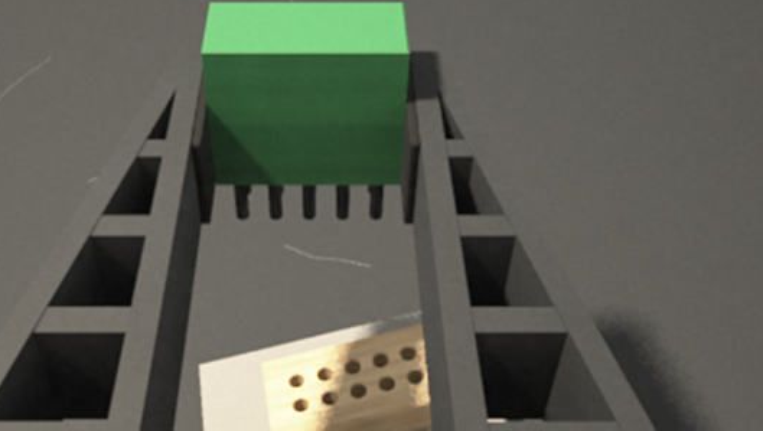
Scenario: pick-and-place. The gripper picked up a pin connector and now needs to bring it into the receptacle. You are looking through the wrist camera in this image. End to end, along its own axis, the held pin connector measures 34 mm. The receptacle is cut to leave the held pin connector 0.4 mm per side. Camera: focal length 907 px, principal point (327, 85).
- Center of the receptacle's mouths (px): (355, 378)
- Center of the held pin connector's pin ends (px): (309, 202)
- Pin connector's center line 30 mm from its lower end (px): (306, 49)
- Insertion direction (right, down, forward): [0.15, 0.80, 0.58]
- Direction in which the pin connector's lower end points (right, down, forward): [0.00, 0.77, 0.64]
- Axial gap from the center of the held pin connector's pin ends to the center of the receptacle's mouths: 38.2 mm
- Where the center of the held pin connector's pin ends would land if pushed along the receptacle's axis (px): (343, 356)
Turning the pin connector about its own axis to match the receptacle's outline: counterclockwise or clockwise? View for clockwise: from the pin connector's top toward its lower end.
Counterclockwise
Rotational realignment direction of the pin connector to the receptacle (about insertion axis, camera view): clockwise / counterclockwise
counterclockwise
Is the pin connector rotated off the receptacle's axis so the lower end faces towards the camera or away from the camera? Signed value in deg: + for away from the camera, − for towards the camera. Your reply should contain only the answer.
5
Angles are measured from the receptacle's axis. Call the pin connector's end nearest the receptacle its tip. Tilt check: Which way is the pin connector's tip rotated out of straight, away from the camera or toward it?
The tip is rotated 5° away from the camera.
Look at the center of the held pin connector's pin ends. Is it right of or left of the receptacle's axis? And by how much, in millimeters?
Left, 1.2 mm
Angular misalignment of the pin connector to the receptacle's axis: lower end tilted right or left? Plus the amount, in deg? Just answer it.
Left, 8 deg
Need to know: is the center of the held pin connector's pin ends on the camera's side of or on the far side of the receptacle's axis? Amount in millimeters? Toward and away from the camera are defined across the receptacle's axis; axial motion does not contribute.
Far side, 5.0 mm
